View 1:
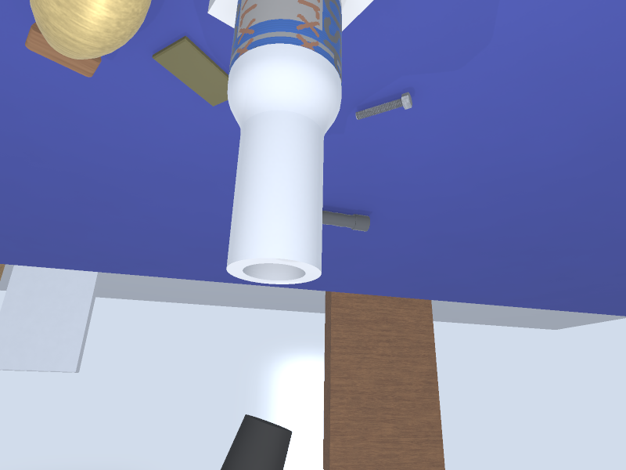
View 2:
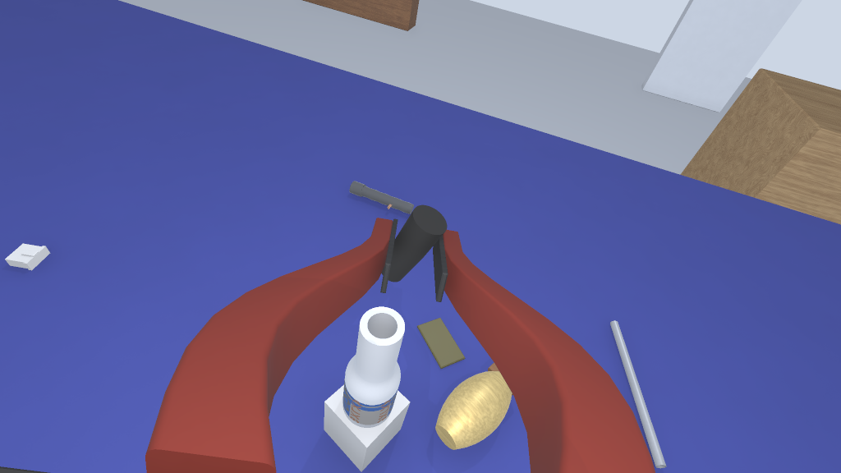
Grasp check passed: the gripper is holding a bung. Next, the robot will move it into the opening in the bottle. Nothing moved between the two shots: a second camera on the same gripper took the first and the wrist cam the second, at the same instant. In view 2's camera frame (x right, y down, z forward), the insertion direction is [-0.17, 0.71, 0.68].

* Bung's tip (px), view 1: x=268, y=423
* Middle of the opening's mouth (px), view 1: x=274, y=272
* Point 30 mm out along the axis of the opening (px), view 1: x=263, y=446
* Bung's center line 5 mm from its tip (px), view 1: x=258, y=452
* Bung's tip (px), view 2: x=392, y=271
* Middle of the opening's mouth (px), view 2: x=382, y=325
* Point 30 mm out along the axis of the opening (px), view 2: x=391, y=277
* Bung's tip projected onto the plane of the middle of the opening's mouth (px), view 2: x=384, y=314
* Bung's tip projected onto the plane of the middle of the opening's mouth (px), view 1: x=277, y=279
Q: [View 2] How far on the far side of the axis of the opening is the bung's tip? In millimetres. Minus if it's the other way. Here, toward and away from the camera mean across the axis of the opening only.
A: +5.5
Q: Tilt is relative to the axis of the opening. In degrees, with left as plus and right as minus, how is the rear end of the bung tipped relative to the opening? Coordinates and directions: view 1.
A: +17°
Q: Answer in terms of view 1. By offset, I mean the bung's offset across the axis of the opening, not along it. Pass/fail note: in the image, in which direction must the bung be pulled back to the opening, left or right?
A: Left
